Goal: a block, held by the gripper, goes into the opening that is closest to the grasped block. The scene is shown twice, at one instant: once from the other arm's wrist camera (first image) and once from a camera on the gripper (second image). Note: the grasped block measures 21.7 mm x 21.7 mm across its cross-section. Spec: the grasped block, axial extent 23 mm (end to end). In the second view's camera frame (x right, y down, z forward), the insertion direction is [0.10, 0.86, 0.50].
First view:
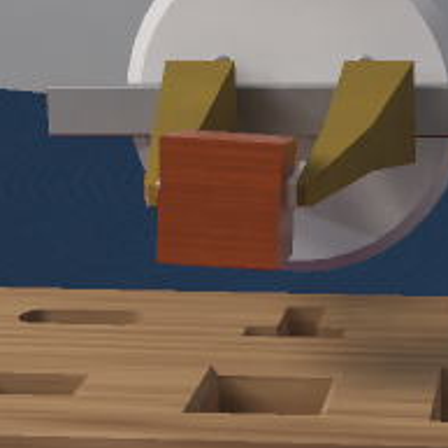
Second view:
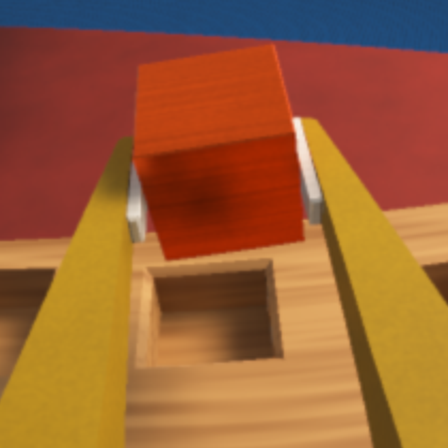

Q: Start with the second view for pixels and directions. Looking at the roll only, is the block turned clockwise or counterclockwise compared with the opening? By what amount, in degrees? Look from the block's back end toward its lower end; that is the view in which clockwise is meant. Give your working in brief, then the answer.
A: Across its lower end, its midline runs from [165, 211] to [294, 192]
Matched to the opening, that would run from [165, 210] to [294, 193]
So it's rolled about 2° counterclockwise
Answer: 2° counterclockwise

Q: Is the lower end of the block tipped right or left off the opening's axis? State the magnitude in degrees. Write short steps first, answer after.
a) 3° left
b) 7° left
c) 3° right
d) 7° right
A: Lower end at [229, 202]
20 mm back along its center line: [211, 109]
If it were straight, that would be at [218, 97]
The difference has a component of 8.5 px left
At about 6.81 px/mm, that's 8.5 / 6.81 = 1.2 mm
Its back end leans asin(1.2 / 20) = 3° that way, so its lower end points right
Answer: c

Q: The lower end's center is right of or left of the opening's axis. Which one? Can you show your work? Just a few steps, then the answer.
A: Lower end at [229, 202], opening at [208, 310]
Gap along the axis ≈ 25.5 mm
Pushed straight in, it lands at [240, 305]
Its miss has a component of 32.5 px right
Scale that way ≈ 5.26 px/mm
Offset = 32.5 / 5.26 = 6.2 mm
Answer: Right

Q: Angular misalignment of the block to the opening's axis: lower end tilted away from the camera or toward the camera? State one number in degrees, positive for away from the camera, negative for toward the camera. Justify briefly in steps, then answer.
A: If it were straight, the block would be seen about 52° from end-on
It's seen about 43° from end-on
Its back end leans 52 - 43 = 9° toward the camera, so its lower end points away from the camera
Answer: +9

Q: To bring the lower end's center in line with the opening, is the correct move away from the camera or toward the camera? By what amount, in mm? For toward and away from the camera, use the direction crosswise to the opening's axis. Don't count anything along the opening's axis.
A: 0.1 mm toward

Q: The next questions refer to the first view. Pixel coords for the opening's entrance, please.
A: [265, 389]

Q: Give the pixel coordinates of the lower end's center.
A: [226, 259]

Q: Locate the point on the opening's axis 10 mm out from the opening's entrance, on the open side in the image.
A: [263, 339]

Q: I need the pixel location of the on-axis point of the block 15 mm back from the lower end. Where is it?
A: [229, 178]

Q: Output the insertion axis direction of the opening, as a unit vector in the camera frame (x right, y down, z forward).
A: [0.00, 0.93, 0.36]

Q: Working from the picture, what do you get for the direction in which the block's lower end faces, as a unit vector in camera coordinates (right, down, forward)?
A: [-0.06, 0.97, 0.23]

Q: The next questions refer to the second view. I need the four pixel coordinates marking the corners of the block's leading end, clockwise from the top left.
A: [164, 167], [284, 149], [304, 242], [165, 262]

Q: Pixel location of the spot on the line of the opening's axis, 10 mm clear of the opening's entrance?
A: [202, 273]

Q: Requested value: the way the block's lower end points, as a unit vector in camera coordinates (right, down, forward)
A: [0.15, 0.77, 0.62]

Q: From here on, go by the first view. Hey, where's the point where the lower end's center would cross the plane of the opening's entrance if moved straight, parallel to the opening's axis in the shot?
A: [233, 389]

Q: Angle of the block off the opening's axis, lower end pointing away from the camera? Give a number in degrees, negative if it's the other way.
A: -8

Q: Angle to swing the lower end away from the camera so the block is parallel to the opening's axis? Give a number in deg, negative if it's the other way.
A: +8
